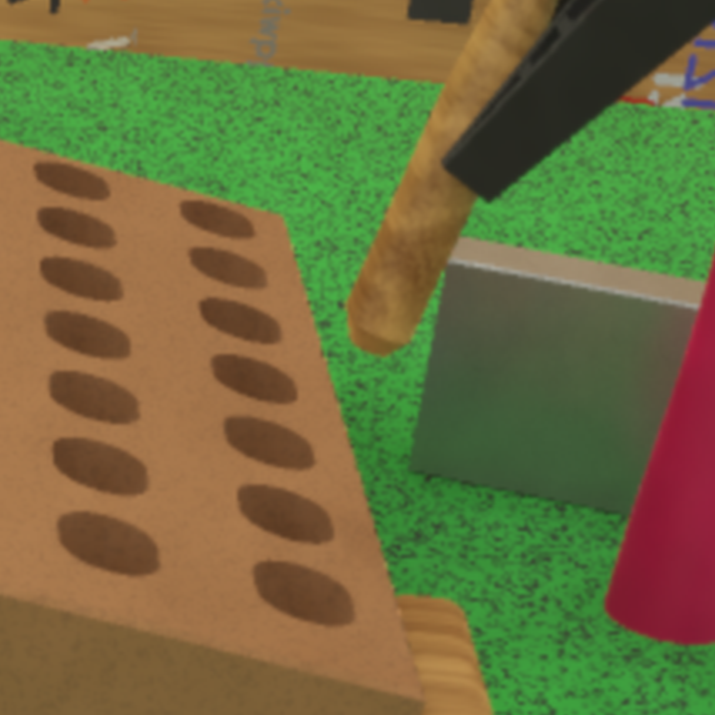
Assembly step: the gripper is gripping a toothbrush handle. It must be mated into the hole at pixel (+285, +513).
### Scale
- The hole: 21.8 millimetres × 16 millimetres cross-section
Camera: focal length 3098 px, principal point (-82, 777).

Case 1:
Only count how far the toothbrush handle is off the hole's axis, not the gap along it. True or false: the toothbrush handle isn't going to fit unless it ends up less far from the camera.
True
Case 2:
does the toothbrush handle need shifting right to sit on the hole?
no
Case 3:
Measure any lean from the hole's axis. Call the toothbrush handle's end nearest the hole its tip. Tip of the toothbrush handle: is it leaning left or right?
Left.
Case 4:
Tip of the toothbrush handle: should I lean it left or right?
Right.
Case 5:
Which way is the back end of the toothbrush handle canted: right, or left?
It's canted right.
